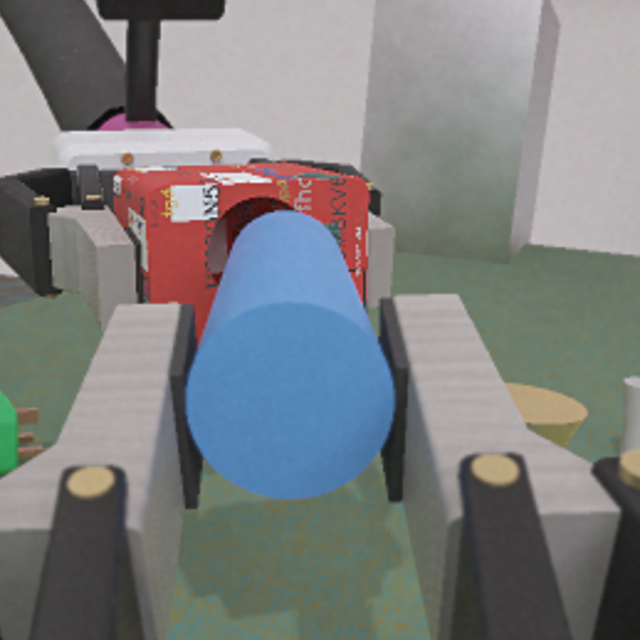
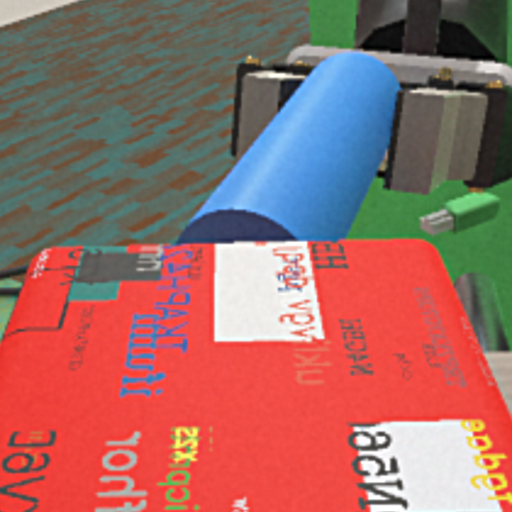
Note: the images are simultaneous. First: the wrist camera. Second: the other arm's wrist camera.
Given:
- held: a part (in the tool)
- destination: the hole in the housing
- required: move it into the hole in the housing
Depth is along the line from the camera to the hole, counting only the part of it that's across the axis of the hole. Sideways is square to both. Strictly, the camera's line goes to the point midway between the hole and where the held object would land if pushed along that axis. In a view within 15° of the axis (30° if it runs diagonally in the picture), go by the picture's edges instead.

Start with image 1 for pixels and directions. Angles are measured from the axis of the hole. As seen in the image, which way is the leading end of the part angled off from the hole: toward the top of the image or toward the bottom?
top
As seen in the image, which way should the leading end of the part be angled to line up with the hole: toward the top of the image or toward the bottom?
bottom
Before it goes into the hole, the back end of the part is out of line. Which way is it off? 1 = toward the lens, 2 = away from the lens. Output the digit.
1
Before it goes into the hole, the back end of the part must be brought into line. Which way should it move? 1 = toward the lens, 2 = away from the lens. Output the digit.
2
